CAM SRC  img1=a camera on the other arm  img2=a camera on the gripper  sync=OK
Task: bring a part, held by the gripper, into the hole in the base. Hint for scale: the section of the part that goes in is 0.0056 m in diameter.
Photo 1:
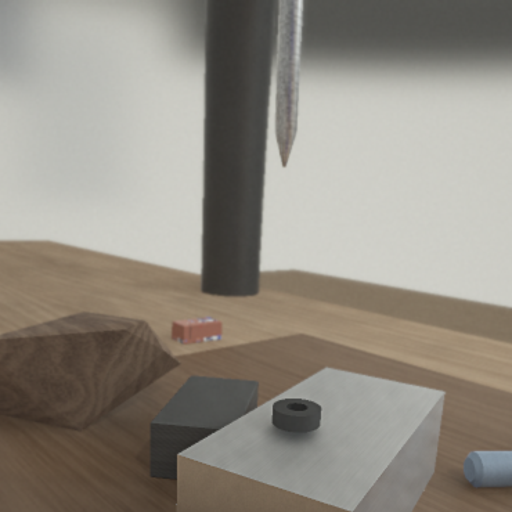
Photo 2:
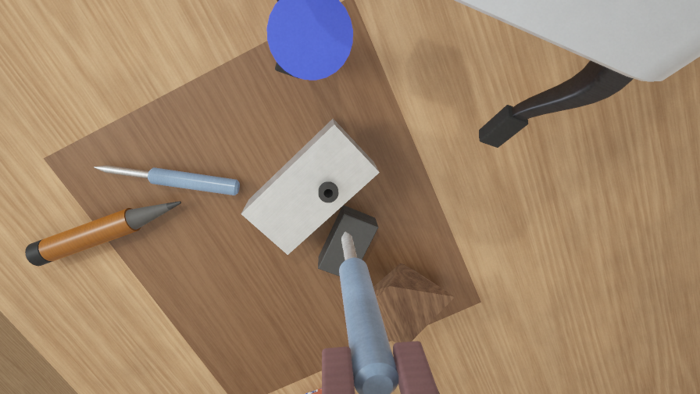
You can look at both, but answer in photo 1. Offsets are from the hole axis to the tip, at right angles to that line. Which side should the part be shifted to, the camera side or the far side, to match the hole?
The far side, 3 mm.
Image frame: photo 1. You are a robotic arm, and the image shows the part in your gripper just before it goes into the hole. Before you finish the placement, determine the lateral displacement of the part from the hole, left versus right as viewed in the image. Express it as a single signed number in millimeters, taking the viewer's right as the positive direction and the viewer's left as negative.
-7 mm
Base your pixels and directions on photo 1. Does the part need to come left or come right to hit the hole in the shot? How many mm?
Right, 7 mm
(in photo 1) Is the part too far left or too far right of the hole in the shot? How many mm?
Left, 7 mm
